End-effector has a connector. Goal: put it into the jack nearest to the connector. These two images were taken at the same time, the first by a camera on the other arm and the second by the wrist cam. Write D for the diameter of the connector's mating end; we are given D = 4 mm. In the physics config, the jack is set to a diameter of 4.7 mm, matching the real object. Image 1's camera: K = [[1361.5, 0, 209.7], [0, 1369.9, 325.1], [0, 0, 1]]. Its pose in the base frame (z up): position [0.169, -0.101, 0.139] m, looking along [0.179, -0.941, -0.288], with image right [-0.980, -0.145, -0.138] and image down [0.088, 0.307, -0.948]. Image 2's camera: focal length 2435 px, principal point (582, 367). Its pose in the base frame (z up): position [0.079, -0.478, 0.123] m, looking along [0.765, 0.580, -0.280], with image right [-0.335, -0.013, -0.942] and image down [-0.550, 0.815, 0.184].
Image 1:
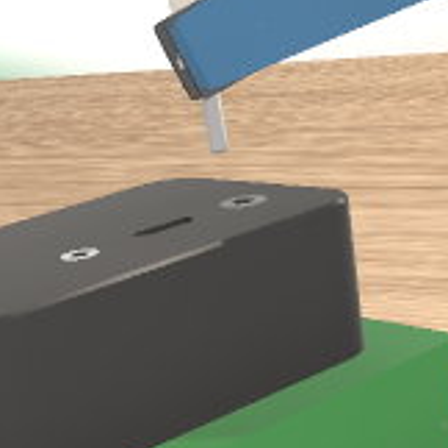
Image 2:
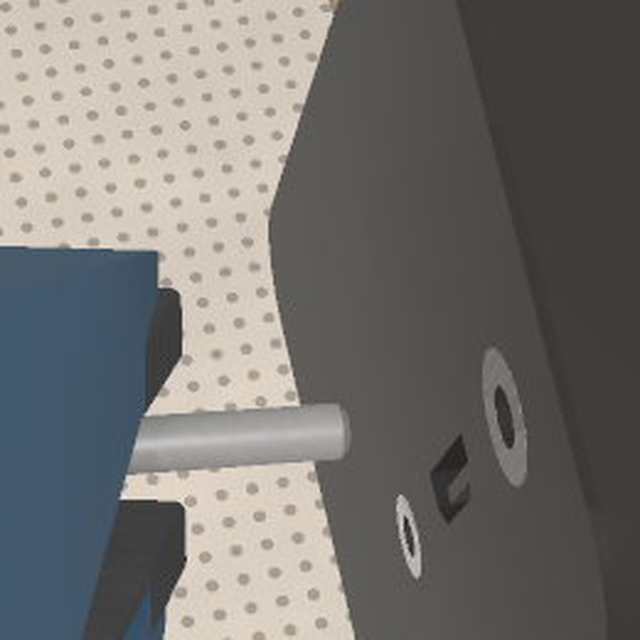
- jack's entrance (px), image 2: (504, 417)
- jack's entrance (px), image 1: (243, 201)
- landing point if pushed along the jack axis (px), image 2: (490, 402)
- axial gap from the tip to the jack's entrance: 10.7 mm
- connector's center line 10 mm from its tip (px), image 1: (211, 103)
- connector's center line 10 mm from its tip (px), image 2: (205, 440)
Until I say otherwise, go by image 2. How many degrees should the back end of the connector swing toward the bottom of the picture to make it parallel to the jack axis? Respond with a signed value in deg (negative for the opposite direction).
+7
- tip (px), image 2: (346, 430)
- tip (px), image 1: (219, 152)
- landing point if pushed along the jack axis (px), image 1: (226, 204)
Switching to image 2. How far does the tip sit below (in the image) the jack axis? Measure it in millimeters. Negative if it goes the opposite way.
-1.3
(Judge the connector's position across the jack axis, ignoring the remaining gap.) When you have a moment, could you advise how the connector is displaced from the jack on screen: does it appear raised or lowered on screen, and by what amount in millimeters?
Raised, 1.3 mm
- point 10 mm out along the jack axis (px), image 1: (236, 153)
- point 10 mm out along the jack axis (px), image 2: (368, 444)
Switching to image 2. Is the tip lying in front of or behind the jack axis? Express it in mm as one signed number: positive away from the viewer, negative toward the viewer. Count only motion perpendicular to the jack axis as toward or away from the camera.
+3.2
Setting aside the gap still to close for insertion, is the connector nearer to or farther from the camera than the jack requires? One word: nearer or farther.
farther
